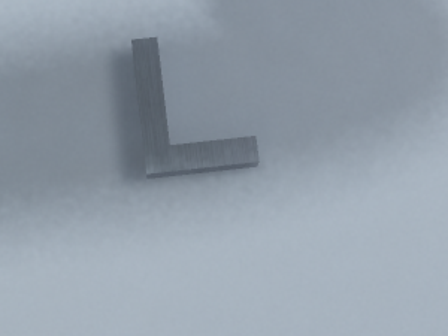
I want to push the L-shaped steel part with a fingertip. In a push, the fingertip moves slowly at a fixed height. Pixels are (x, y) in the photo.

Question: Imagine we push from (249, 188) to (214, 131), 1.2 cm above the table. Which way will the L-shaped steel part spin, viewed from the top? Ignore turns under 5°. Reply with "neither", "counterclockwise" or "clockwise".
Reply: counterclockwise
